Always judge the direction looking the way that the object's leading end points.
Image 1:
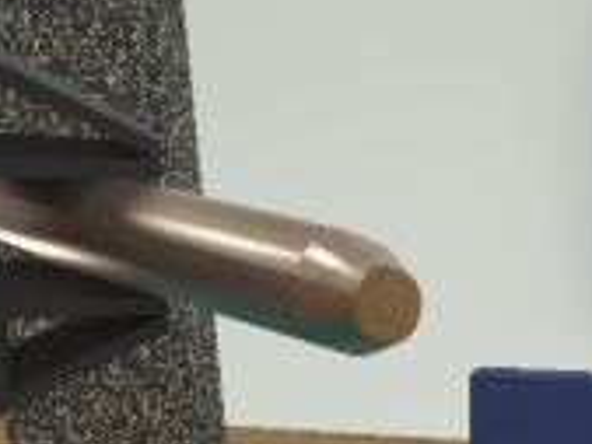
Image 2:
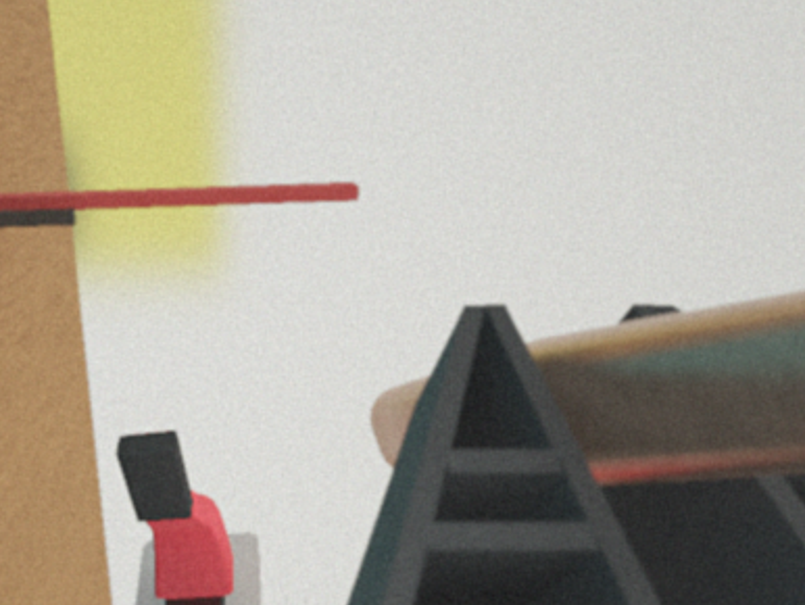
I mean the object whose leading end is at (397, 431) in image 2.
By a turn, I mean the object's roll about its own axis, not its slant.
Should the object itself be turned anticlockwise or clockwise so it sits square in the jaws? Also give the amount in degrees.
19.7° clockwise

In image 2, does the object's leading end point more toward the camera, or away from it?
Away

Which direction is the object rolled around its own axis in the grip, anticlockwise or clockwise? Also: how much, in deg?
19.7° anticlockwise
